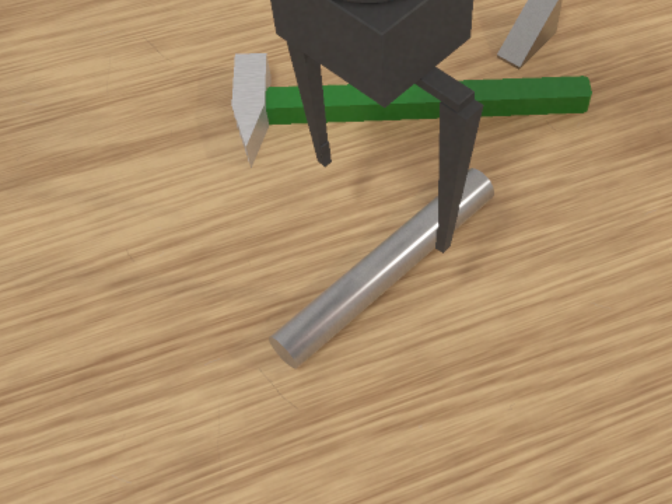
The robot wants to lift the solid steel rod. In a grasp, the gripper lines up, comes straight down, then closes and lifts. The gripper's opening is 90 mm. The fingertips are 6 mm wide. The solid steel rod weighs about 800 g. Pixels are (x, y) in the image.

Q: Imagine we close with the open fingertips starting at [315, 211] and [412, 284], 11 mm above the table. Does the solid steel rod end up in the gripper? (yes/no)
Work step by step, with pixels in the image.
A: Way in: clear.
The fingers overlap it by 16 mm from their tips.
Width at the pads: 26 mm
Once gripped, the pads press on it head-on.
Weight: about 800 g
Center of mass: [387, 263], 1 mm horizontally from the middle of where it's gripped
The pads can hold that.
Answer: yes
